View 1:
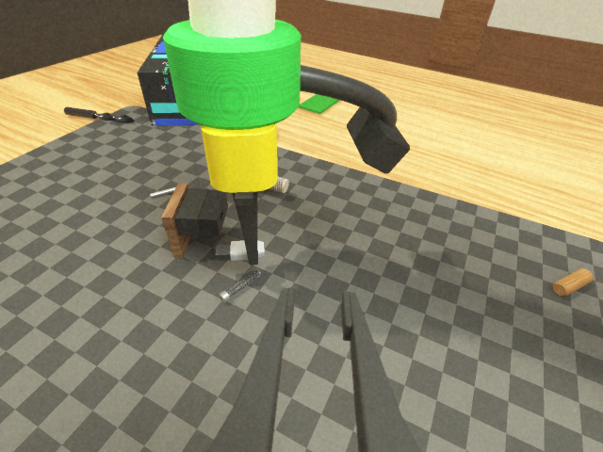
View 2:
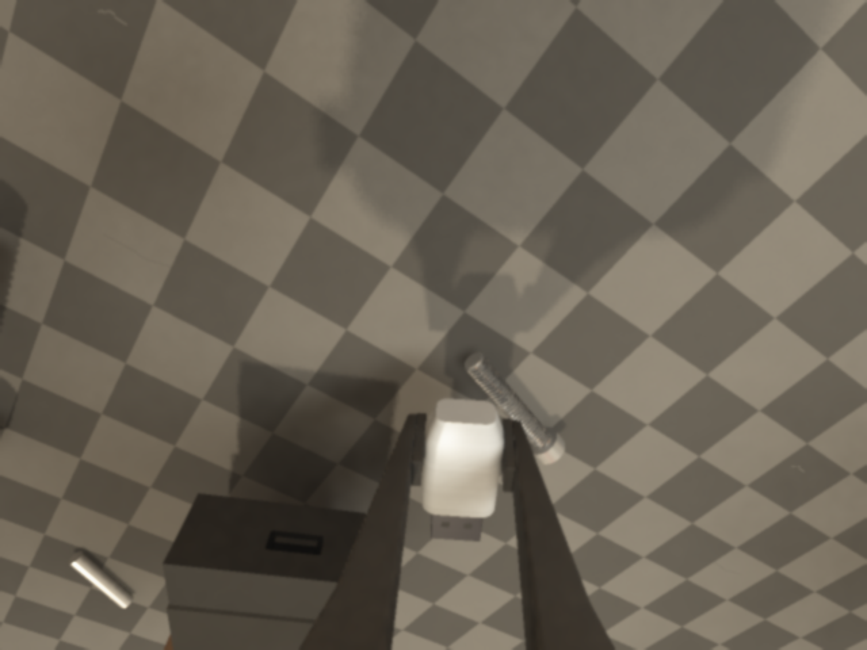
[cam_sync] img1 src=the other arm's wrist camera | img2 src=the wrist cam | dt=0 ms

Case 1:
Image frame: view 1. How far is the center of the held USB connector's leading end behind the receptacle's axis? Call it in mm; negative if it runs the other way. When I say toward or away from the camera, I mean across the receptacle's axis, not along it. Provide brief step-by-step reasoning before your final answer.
View 1: tip at [216, 251], receptacle at [221, 216]
View 2: tip at [455, 532], receptacle at [295, 542]
Let g be the gap along the axis, d the offset away from view 1's camera, and s the offset downward in view 1
s ≈ 30.3 mm
In view 1 it looks -3.2 mm out along the axis: 0.98 g + 0.22 d - 0.01 s = -3.2
In view 2 it looks 37.7 mm across the axis (right is positive): -0.57 d + 0.82 s = 37.7
Solving: g = 2.1 mm, d = -22.6 mm
So: -22.6
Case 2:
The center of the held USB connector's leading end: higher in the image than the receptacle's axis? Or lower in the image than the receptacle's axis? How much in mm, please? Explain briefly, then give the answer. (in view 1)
Tip at [216, 251], receptacle at [221, 216]
Gap along the axis ≈ 2.1 mm
Pushed straight in, it lands at [213, 251]
Its miss has a component of 36.0 px toward the bottom of the picture
Scale that way ≈ 1.19 px/mm
Offset = 36.0 / 1.19 = 30.3 mm
So: 30.3 mm lower
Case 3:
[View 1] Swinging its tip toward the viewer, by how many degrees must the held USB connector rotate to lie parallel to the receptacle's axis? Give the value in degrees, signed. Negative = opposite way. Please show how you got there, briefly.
If it were straight, the held USB connector would be seen about 77° from end-on
It's seen about 82° from end-on
Its rear end leans 82 - 77 = 5° away from the viewer, so its tip points toward the viewer
So: -5
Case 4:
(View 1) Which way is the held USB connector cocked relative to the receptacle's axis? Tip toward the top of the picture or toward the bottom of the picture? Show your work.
Tip at [216, 251]
30 mm back along its center line: [253, 249]
If it were straight, that would be at [253, 253]
The difference has a component of 3.5 px toward the top of the picture
At about 1.23 px/mm, that's 3.5 / 1.23 = 2.8 mm
Its rear end leans asin(2.8 / 30) = 5° that way, so its tip points toward the bottom of the picture
So: down
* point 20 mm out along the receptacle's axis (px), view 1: [244, 217]
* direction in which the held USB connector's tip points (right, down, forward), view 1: [-0.99, 0.05, -0.09]
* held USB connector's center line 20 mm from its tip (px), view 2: [460, 475]
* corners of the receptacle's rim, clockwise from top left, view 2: [270, 529], [325, 536], [320, 555], [264, 549]
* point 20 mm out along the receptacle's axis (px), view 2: [298, 482]
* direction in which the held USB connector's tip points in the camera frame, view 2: [-0.04, 0.85, 0.52]
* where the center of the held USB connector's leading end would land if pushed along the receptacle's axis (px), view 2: [453, 538]
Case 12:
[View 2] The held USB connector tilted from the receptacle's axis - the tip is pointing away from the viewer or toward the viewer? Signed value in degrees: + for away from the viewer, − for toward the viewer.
1
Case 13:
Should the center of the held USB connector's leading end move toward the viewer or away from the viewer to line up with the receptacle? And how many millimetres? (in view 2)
7.6 mm toward
